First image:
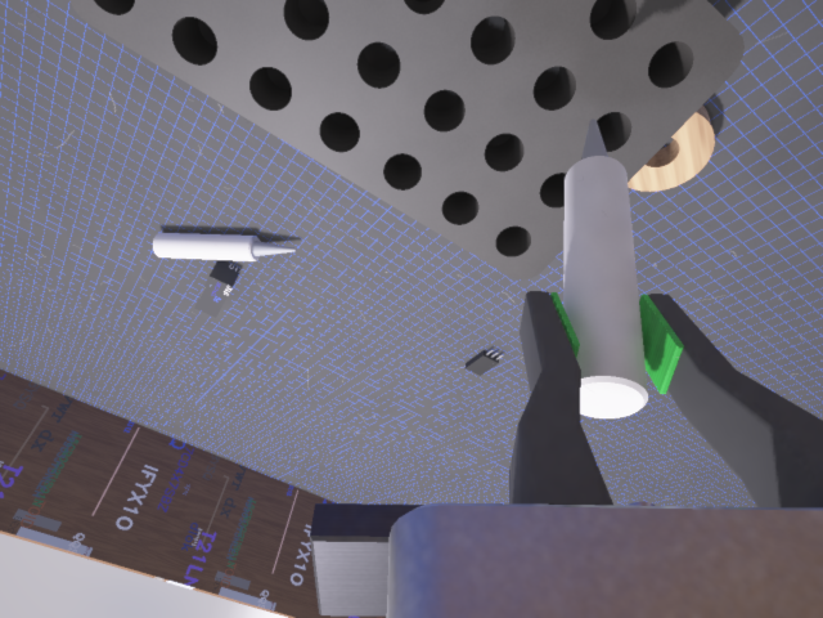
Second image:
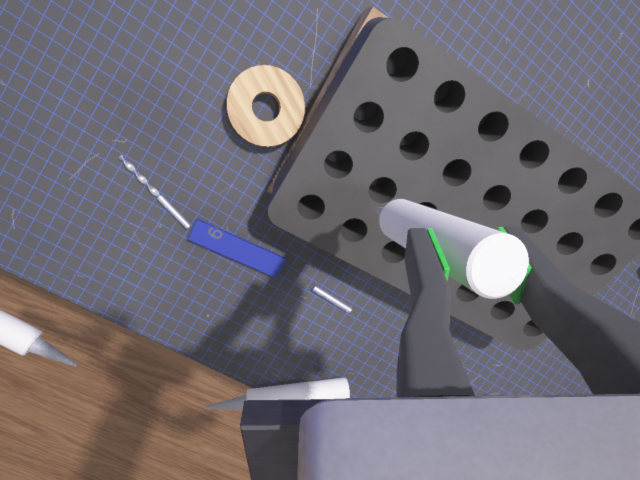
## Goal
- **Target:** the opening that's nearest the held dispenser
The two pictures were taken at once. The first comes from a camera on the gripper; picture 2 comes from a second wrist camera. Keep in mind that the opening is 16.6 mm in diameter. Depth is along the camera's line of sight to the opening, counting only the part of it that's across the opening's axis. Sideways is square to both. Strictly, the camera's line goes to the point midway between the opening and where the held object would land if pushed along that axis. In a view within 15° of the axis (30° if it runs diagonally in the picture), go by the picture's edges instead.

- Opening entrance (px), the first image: [554, 88]
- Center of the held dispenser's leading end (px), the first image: [592, 121]
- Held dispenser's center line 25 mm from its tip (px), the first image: [594, 167]
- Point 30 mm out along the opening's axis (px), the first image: [572, 113]
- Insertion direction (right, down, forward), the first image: [0.01, -0.60, 0.80]
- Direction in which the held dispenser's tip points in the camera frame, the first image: [0.18, -0.78, 0.60]
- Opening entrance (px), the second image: [382, 190]
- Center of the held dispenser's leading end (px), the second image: [377, 209]
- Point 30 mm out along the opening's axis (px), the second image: [390, 211]
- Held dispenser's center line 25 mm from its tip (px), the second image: [394, 217]
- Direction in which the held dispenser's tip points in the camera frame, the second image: [-0.17, -0.21, 0.96]
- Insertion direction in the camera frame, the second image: [-0.01, -0.48, 0.88]
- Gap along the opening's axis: 31.4 mm
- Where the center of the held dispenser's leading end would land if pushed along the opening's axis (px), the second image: [370, 186]
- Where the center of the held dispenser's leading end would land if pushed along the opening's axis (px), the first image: [571, 95]
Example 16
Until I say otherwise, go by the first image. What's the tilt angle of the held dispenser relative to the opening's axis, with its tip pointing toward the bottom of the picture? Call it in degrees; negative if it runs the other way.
-15
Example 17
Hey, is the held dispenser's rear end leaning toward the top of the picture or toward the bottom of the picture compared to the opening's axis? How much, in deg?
Down, 15°
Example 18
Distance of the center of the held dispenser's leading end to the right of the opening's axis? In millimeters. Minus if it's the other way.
+7.1
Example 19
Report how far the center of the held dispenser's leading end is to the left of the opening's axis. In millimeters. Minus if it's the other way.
-7.1
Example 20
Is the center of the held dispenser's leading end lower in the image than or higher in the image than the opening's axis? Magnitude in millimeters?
Lower, 2.5 mm
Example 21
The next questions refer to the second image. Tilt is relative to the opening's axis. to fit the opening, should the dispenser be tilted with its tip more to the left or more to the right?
right
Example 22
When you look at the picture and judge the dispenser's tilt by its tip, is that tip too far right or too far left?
The tip is too far left.
